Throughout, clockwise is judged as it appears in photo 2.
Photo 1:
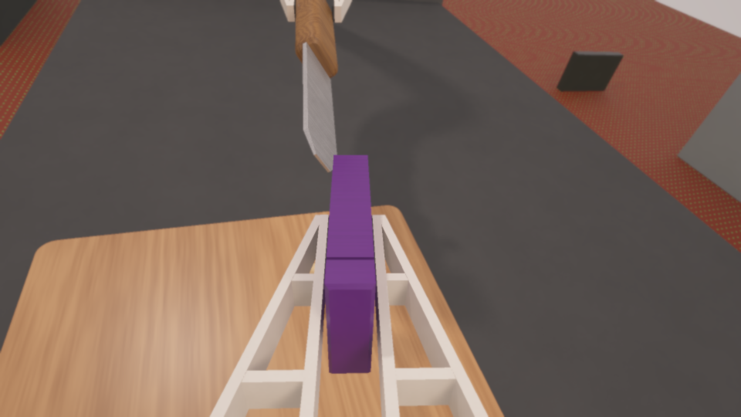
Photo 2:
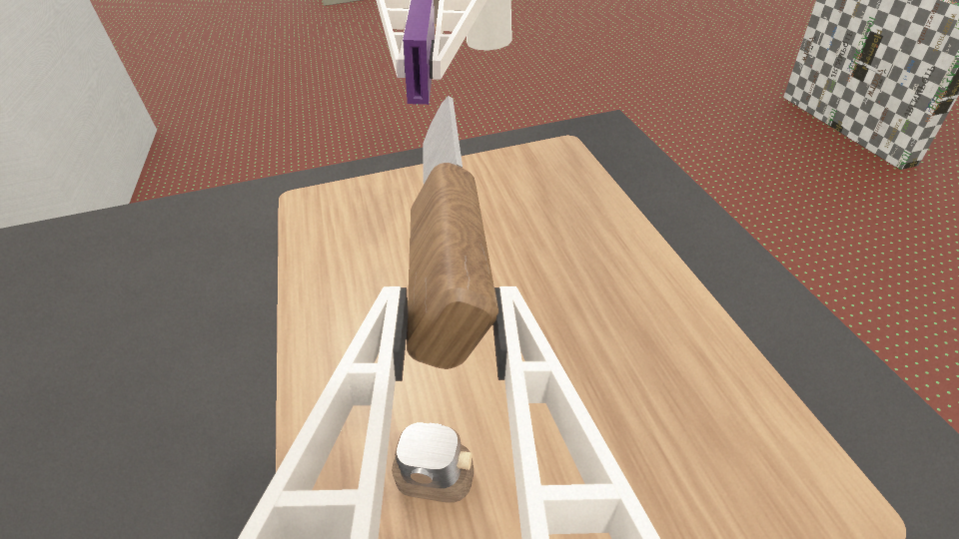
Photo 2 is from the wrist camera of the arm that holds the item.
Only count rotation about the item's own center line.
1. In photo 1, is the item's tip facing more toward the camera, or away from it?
toward
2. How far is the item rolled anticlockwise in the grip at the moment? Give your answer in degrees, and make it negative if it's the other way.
-28
